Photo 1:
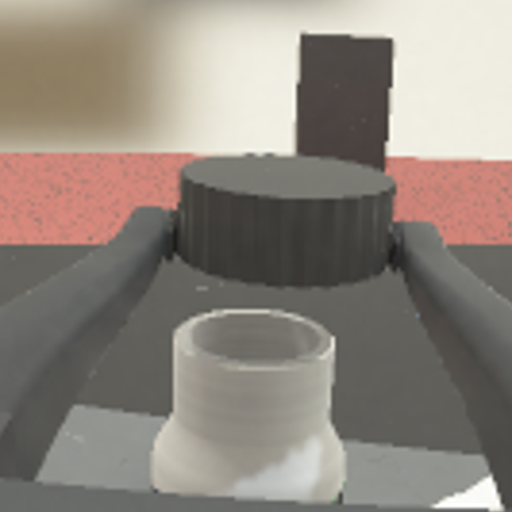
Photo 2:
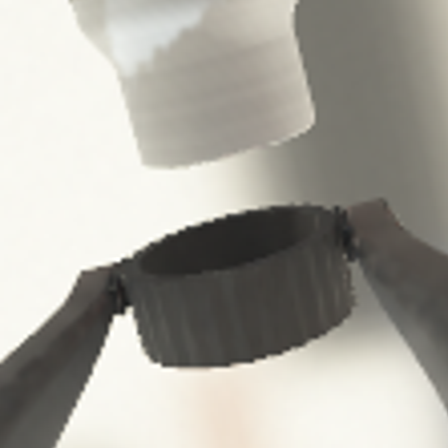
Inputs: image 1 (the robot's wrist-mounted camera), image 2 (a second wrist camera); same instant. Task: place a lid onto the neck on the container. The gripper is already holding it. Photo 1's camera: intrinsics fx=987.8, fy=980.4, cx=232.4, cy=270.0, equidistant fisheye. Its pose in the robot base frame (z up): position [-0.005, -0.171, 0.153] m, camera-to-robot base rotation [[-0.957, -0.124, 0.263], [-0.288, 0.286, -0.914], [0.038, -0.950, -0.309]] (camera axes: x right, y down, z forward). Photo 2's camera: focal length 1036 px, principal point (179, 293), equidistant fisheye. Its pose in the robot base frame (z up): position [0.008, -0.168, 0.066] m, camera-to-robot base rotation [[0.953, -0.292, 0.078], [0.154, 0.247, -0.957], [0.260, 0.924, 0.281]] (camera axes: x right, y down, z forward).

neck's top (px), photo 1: (255, 335)
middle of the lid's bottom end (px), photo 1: (282, 254)
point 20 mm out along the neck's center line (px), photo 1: (260, 222)
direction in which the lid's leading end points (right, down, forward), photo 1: [-0.05, 0.95, 0.30]
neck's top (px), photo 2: (229, 143)
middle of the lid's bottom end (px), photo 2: (228, 241)
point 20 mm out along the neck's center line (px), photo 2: (261, 265)
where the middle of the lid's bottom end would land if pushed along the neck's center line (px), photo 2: (204, 149)
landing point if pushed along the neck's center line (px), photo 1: (278, 338)
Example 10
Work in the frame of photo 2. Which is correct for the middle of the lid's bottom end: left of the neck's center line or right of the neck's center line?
left
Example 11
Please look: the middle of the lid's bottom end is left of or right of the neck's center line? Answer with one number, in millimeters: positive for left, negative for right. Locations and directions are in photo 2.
4.0
